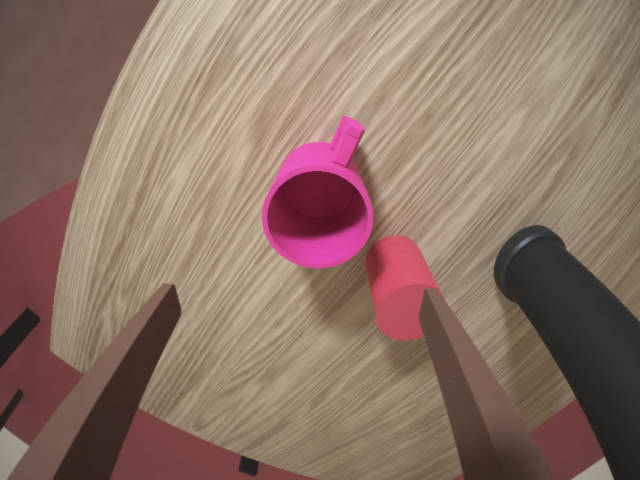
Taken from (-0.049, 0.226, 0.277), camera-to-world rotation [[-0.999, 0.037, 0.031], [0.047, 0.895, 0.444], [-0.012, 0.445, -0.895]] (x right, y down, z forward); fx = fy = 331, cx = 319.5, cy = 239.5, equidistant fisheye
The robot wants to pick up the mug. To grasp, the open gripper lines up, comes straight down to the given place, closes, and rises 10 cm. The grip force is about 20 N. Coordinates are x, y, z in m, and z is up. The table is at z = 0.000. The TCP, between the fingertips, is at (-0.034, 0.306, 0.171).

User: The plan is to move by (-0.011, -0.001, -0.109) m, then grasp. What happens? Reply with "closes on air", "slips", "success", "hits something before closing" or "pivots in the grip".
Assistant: success
